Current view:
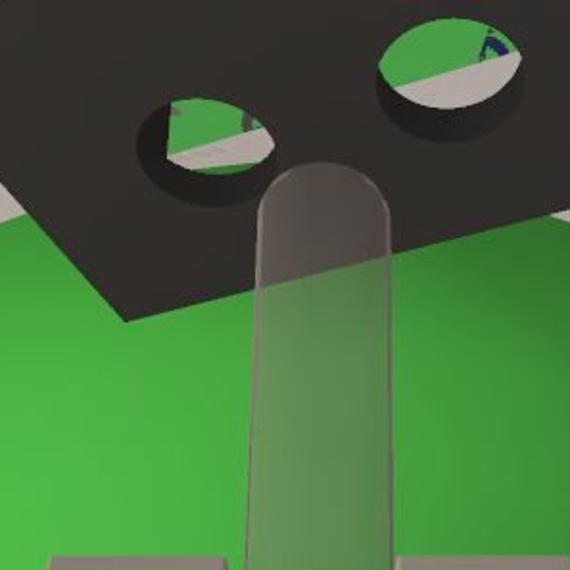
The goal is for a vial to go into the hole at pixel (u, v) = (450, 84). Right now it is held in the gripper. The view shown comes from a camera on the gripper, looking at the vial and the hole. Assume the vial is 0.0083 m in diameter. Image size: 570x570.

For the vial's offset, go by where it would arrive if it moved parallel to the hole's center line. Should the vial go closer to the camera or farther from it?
Closer
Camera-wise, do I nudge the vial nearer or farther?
nearer
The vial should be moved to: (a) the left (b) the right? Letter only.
b
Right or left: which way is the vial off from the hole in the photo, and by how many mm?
Left, 7.9 mm
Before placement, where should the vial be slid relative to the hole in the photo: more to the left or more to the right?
It should be slid more to the right.
